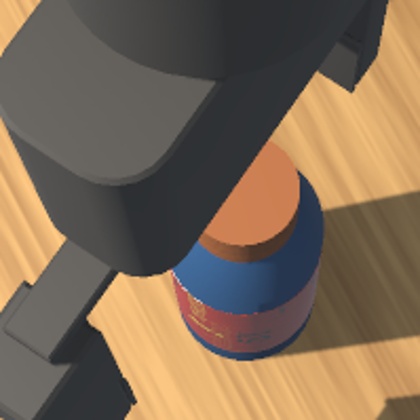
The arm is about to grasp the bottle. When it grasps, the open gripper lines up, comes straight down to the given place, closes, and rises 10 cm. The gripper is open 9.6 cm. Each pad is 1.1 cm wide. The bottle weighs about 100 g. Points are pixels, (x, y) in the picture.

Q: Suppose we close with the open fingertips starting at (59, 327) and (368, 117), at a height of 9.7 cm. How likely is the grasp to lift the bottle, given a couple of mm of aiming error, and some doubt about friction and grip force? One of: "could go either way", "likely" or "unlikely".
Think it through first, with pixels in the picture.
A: Way in: clear.
The fingers overlap it by 2.4 cm from their tips.
Width at the pads: 3.2 cm
Once gripped, the pads press on it about 15° from head-on.
Weight: about 100 g
Center of mass: (244, 254), 0.3 cm horizontally from the middle of where it's gripped
The pads can hold that.
Answer: likely
